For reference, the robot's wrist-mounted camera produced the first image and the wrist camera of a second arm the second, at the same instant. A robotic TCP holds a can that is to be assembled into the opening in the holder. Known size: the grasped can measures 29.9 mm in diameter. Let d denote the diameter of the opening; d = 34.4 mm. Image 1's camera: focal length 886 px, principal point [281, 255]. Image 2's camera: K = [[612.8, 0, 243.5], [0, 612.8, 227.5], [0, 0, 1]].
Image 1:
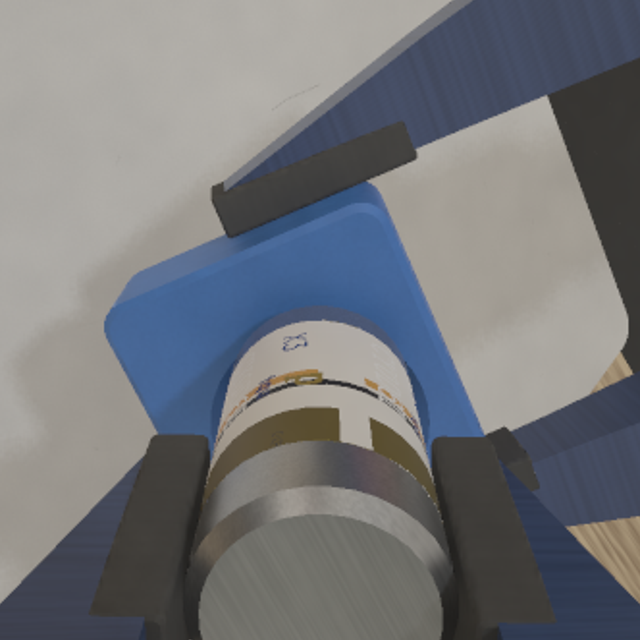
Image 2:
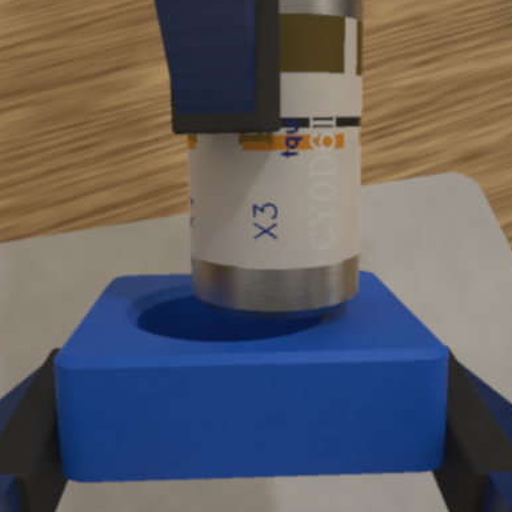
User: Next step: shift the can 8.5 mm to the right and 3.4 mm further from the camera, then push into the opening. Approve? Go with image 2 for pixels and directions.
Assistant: No. That move goes the wrong way. Shift the can 8.5 mm to the left and 3.4 mm further from the camera. Then slide it straight in.
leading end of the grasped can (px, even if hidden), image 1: [319, 384]
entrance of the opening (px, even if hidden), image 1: [319, 426]
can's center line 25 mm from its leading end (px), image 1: [319, 460]
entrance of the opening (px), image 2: [228, 306]
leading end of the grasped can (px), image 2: [274, 297]
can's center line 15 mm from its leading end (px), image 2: [274, 215]
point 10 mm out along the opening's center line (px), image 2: [227, 254]
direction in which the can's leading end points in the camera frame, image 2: [0.02, 0.99, 0.17]
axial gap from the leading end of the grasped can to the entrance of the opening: 2.7 mm
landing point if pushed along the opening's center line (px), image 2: [274, 311]
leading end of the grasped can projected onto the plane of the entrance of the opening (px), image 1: [319, 378]
